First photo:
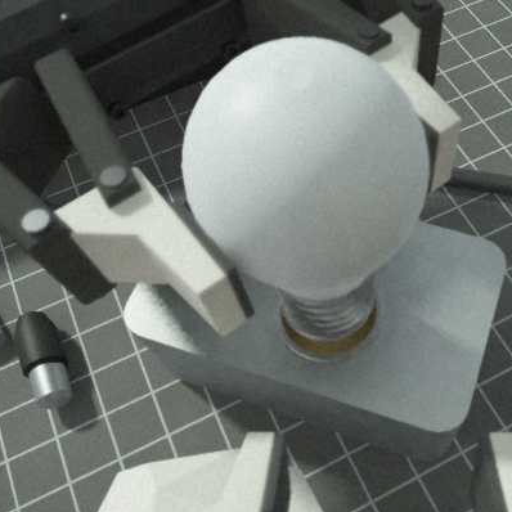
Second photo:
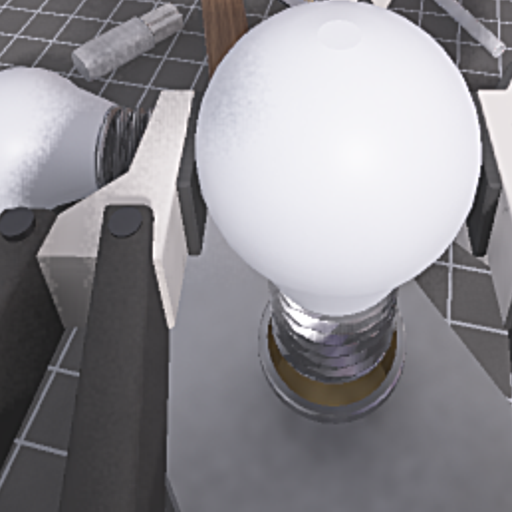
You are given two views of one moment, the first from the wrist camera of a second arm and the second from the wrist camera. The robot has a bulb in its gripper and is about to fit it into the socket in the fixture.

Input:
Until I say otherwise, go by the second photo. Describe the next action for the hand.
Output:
It's lined up and straight, so slide it straight in.
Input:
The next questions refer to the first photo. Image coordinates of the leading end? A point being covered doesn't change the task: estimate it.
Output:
[327, 300]
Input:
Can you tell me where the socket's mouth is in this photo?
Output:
[328, 309]
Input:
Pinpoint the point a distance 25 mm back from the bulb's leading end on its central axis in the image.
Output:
[320, 252]
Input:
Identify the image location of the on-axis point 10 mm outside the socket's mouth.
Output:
[326, 293]
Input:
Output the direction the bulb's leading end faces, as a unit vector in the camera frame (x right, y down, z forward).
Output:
[0.02, 0.44, 0.90]
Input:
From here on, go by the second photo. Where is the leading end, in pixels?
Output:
[332, 319]
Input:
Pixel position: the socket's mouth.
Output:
[332, 333]
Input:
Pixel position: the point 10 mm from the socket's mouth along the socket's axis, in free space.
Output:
[332, 307]
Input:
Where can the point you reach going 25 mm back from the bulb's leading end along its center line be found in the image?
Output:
[334, 248]
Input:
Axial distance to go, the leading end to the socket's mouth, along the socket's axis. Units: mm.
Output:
5.7 mm
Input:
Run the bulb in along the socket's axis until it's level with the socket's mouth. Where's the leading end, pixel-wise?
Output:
[331, 333]
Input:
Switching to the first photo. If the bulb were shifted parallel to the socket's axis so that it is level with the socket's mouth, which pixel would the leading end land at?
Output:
[328, 309]
